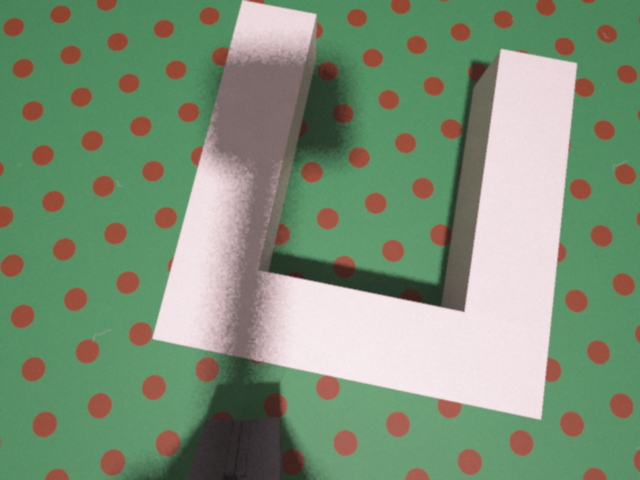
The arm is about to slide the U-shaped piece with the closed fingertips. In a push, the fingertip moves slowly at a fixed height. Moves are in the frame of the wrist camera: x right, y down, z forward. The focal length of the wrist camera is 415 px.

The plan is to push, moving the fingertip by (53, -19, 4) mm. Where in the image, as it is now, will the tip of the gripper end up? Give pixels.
(425, 358)

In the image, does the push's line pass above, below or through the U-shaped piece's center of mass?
Below it

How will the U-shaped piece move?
It slides, and turns counterclockwise by about 10° (seen from above).

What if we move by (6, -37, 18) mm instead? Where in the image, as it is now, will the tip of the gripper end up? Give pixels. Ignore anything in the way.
(272, 295)
